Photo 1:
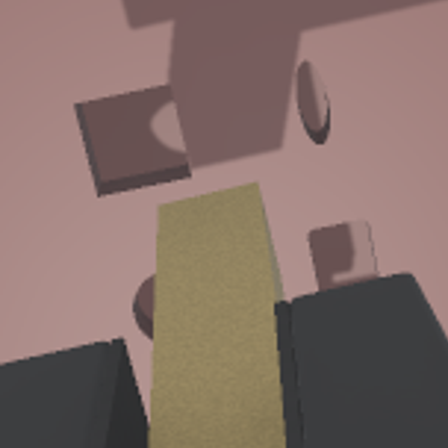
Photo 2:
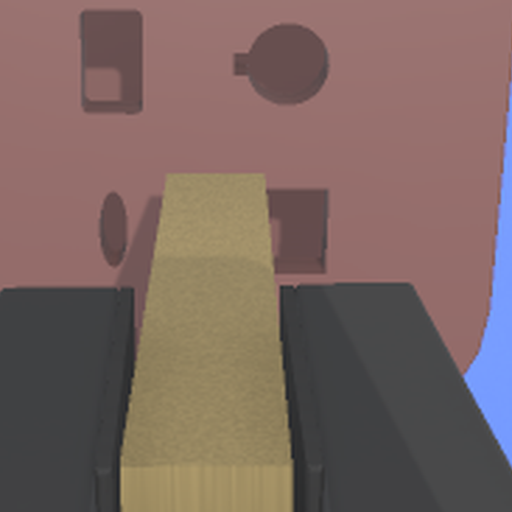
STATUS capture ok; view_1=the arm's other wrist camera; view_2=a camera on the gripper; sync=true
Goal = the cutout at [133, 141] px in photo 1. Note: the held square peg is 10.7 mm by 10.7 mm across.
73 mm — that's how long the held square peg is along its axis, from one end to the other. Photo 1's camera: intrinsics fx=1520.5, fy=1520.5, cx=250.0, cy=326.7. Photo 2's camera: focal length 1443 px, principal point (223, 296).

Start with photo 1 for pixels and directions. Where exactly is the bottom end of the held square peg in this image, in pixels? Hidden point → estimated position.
(220, 240)

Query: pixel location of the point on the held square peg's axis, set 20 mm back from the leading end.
(225, 314)

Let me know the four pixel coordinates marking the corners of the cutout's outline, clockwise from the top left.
(73, 104), (170, 83), (191, 177), (97, 197)

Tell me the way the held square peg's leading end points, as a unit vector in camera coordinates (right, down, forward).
[-0.04, -0.40, 0.92]

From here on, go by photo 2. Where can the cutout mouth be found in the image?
(282, 231)

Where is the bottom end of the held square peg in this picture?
(216, 220)

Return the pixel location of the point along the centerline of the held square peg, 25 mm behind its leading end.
(214, 293)

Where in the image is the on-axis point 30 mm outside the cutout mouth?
(297, 323)

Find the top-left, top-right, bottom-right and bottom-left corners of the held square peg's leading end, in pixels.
(167, 173), (264, 173), (264, 265), (169, 266)

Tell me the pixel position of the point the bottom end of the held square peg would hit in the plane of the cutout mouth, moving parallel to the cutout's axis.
(214, 171)

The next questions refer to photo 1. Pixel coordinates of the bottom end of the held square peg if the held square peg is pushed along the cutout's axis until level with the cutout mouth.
(220, 189)

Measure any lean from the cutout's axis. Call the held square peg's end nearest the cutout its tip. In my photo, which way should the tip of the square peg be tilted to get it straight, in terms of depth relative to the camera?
Away from the camera

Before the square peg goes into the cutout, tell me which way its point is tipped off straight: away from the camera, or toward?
Toward

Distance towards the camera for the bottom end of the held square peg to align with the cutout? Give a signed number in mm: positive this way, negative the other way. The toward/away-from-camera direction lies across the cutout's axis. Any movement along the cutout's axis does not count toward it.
4.5

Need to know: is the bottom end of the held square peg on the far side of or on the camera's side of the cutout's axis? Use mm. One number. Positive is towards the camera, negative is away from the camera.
-4.5

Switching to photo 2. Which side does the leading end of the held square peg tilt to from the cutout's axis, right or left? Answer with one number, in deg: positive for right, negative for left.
1
